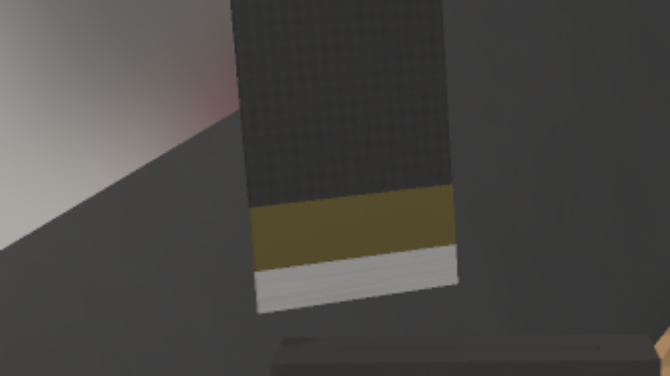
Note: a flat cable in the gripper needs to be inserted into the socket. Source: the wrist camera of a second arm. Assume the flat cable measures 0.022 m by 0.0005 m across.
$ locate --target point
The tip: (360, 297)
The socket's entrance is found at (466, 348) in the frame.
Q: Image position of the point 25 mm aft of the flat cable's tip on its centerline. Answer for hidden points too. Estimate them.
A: (342, 34)

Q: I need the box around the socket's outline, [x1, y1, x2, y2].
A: [335, 345, 596, 351]

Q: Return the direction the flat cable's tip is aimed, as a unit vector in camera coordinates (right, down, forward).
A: [0.04, 0.95, 0.31]

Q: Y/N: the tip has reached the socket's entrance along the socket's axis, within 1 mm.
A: Yes

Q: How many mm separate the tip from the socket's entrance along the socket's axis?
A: 1 mm

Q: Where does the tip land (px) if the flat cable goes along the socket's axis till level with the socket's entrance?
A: (361, 305)

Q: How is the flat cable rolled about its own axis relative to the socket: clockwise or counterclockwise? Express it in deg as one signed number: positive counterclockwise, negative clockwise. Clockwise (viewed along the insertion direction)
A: 31

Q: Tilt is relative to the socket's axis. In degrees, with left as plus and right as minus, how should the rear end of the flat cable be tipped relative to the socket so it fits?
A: -2°

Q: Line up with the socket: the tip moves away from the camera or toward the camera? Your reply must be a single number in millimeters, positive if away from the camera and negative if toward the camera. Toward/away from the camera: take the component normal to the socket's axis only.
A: -22

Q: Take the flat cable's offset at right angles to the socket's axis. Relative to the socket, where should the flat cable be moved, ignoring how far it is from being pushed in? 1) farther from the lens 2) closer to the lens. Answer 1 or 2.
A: 2

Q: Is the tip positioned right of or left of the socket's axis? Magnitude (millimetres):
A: Left, 10 mm

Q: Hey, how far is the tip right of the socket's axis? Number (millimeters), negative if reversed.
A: -10

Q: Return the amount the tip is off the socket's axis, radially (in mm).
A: 24 mm
